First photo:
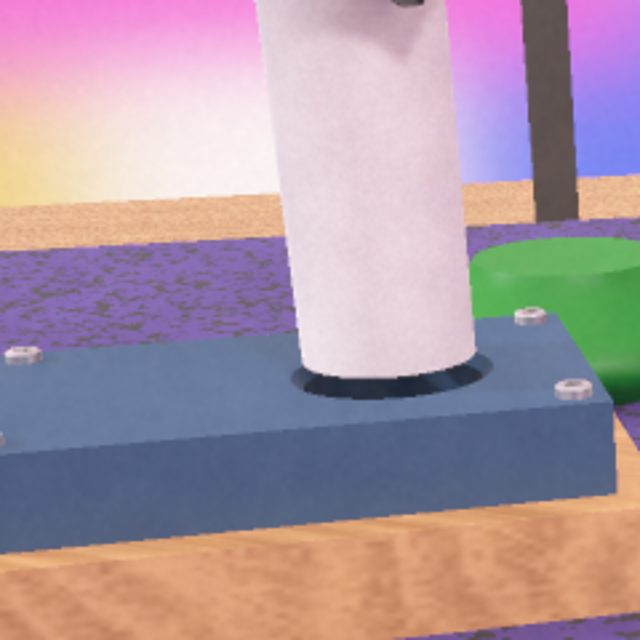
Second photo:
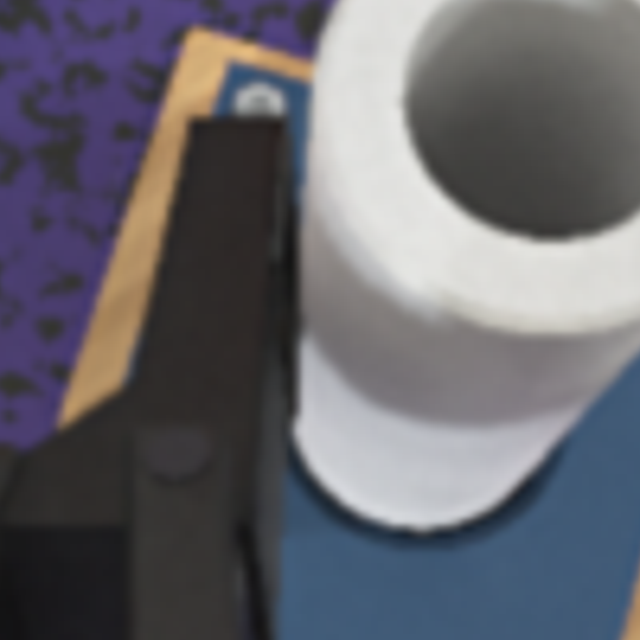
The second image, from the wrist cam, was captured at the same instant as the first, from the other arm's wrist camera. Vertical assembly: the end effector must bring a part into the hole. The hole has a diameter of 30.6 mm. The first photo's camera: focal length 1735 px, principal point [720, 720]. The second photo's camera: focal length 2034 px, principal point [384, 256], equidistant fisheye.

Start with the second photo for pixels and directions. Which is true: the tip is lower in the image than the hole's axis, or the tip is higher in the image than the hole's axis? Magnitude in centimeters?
0.00 cm
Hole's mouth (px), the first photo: [392, 371]
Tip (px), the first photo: [389, 355]
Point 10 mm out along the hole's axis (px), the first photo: [386, 313]
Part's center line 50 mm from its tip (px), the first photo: [355, 42]
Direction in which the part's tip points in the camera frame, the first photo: [0.02, 0.90, 0.44]
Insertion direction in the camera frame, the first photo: [0.02, 0.89, 0.45]
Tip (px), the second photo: [419, 398]
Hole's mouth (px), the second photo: [423, 402]
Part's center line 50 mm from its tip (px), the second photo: [461, 301]
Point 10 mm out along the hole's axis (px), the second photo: [430, 386]
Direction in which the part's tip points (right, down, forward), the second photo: [-0.06, 0.24, 0.97]
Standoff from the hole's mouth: 0.27 cm
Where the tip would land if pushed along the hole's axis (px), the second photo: [417, 402]
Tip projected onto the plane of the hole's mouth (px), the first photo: [391, 370]
